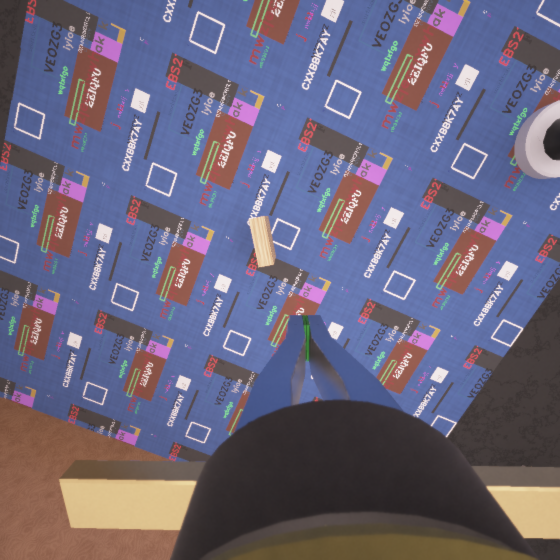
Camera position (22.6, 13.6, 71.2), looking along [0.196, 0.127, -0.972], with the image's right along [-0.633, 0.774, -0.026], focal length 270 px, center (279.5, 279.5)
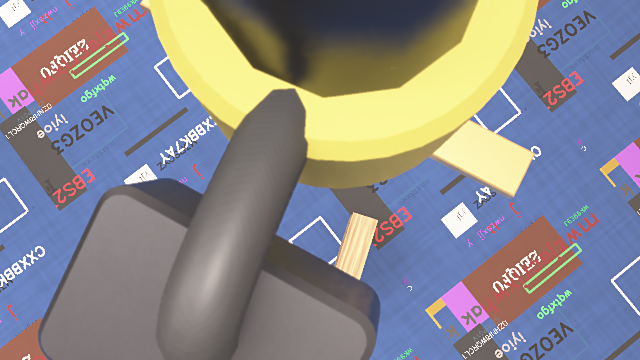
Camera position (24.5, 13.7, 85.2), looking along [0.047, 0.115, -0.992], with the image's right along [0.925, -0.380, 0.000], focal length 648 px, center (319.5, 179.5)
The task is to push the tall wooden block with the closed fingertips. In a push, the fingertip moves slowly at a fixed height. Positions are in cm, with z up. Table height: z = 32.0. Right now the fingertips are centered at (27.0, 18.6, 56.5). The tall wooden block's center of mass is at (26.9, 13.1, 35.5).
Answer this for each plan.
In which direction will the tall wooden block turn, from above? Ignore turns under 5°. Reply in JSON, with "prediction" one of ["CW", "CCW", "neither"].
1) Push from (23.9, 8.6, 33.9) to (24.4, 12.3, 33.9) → {"prediction": "CW"}
